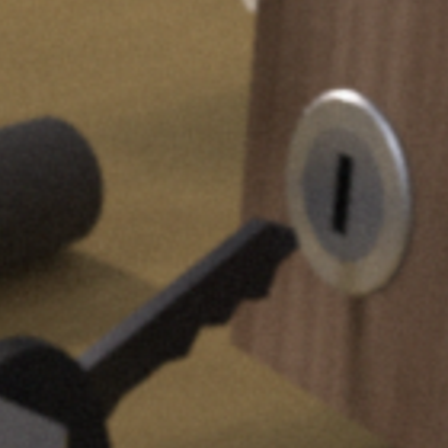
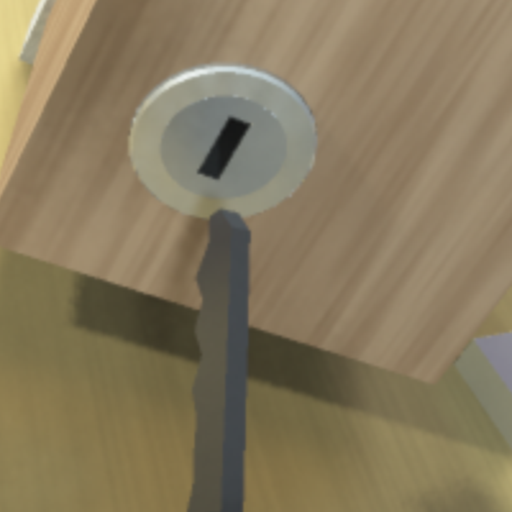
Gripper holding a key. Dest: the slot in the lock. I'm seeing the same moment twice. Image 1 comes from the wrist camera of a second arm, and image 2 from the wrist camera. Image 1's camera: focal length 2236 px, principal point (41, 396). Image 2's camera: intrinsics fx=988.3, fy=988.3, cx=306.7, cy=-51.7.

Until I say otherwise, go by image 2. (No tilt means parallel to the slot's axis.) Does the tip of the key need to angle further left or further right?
Further left
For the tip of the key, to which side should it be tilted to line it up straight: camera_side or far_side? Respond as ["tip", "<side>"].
["tip", "far_side"]
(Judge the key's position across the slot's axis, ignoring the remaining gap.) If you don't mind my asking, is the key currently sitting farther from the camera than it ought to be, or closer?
farther
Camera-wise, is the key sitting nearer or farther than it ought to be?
farther
